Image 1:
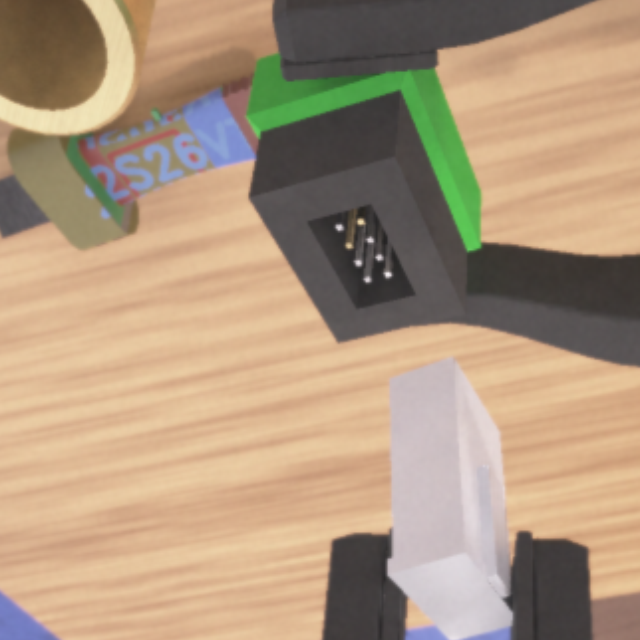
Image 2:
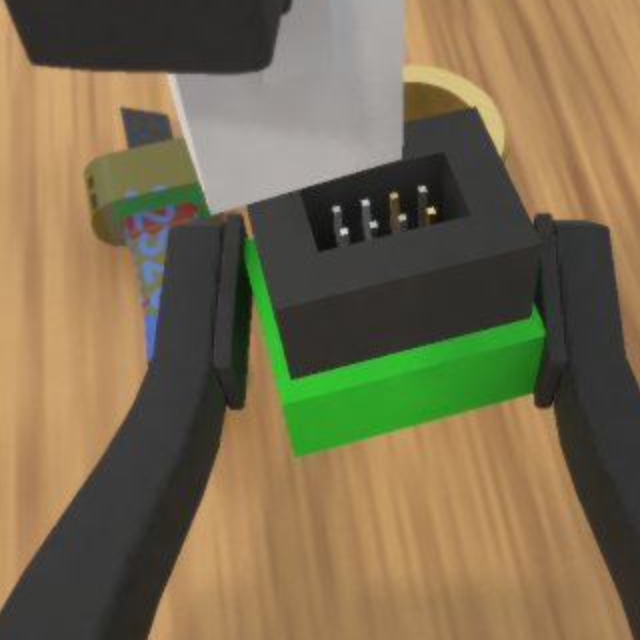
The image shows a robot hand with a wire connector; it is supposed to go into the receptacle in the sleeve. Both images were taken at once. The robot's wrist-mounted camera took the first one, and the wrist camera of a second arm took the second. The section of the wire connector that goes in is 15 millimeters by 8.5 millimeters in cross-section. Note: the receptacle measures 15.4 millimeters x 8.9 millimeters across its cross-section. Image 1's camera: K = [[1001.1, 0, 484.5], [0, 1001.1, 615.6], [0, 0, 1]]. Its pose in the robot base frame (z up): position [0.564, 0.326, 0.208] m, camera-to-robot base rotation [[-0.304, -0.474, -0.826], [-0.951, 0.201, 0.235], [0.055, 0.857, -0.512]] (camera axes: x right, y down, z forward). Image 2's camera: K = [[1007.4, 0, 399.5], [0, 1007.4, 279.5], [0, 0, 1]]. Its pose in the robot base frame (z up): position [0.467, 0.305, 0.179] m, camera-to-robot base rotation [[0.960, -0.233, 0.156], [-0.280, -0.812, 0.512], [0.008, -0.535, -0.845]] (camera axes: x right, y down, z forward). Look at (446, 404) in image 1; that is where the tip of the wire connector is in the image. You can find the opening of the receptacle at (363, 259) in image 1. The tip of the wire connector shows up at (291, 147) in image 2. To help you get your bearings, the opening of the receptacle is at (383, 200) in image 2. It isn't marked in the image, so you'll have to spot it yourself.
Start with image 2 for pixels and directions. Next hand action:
Swing the wire connector's rear end 4° further from the camera, pivoting on its leading end. Turn it 5° clockwise, as seen from its rear end. Shift the wire connector 7.4 mm to the right and 10.3 mm further from the camera. Then push it straight in.
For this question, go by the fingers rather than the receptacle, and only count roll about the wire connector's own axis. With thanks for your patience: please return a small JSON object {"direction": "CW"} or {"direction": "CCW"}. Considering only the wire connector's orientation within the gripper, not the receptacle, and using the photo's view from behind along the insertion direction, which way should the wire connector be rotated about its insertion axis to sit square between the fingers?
{"direction": "CW"}
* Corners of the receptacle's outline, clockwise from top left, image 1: (306, 221), (371, 204), (416, 295), (356, 309)
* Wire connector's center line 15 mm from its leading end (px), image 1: (451, 498)
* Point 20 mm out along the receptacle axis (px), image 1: (351, 375)
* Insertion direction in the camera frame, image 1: [0.01, -0.88, 0.48]
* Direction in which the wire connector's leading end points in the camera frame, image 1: [-0.06, -0.86, 0.51]
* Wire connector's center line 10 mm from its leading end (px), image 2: (279, 54)
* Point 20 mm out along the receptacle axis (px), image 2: (374, 42)
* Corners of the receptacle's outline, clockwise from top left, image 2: (297, 185), (443, 151), (471, 215), (318, 252)
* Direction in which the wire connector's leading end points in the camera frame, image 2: [-0.01, 0.53, 0.85]
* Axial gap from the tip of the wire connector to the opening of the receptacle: 19.2 mm
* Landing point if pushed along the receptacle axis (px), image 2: (314, 292)
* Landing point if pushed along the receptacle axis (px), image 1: (450, 295)
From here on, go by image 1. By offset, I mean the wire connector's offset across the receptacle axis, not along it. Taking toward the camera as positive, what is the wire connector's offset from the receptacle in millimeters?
-4.6 mm
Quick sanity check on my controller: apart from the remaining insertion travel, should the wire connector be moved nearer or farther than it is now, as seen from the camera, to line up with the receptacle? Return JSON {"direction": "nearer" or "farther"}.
{"direction": "nearer"}
